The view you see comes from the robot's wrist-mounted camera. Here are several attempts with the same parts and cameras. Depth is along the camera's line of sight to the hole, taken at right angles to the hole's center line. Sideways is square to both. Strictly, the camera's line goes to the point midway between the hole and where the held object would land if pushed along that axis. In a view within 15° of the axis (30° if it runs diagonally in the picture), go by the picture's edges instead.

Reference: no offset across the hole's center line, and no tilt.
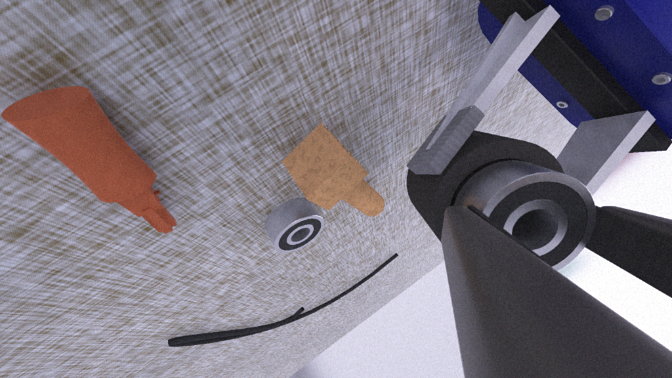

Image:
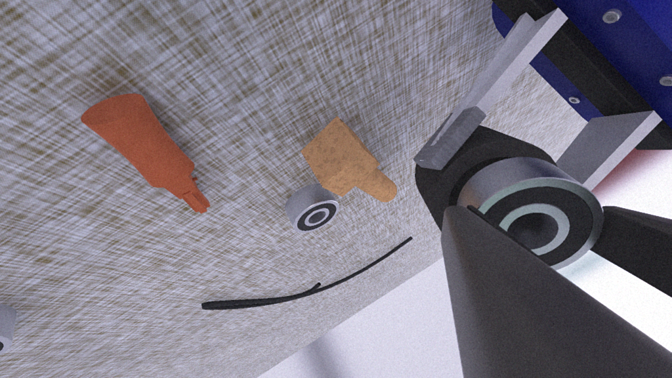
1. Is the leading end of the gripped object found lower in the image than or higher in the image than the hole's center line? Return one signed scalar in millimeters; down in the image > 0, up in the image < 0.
-2.5
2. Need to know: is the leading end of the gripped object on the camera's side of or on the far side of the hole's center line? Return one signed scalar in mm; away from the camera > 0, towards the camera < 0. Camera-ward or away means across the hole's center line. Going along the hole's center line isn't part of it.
-3.3
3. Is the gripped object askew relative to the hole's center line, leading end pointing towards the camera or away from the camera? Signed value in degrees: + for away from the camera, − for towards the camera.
1
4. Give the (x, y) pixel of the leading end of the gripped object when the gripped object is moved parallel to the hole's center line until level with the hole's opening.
(494, 191)
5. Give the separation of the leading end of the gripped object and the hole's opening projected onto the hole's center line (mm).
12.4 mm
